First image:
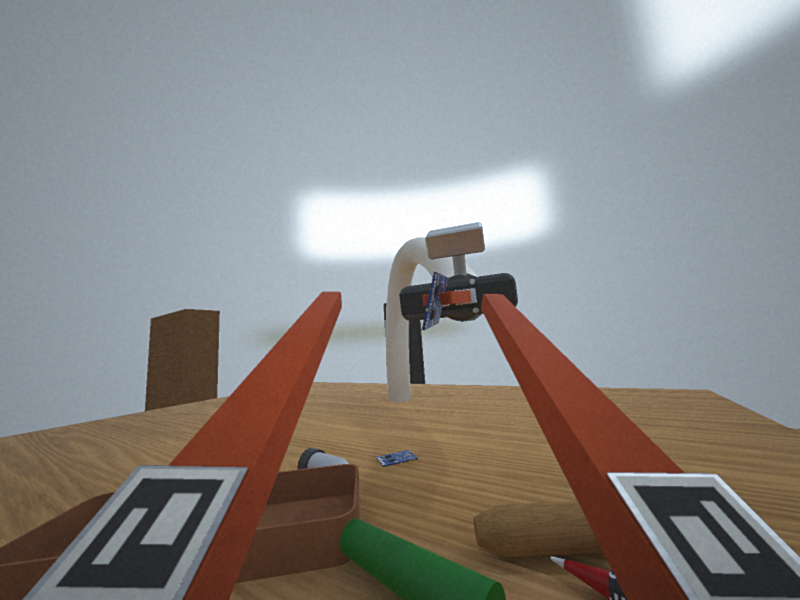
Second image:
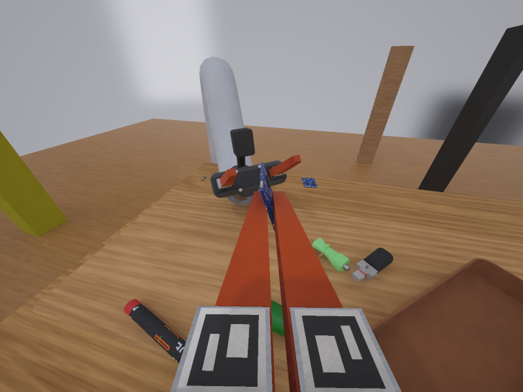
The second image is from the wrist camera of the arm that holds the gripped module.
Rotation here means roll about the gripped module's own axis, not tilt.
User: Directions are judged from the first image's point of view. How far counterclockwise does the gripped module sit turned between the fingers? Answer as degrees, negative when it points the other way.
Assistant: -19
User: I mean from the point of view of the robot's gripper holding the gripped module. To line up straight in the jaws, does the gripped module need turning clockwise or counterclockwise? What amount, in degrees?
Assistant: 19° clockwise
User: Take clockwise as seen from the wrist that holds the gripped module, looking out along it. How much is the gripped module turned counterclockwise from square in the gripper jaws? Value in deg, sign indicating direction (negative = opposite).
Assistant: 19
